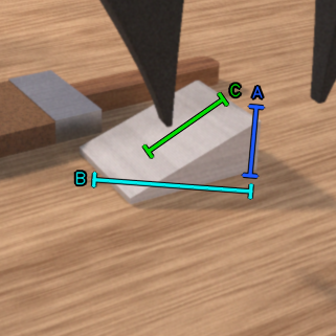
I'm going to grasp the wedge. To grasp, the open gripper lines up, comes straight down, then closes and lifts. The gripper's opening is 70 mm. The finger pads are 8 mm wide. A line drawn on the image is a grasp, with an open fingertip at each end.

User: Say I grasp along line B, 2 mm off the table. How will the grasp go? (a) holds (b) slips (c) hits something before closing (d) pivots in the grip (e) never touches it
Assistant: b
